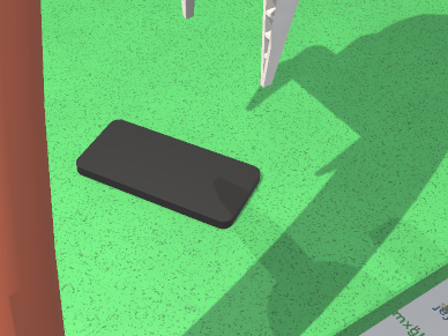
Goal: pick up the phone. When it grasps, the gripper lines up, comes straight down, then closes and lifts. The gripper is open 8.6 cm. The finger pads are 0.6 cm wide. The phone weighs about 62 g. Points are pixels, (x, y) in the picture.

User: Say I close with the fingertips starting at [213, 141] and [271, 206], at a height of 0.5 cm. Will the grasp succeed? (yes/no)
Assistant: no
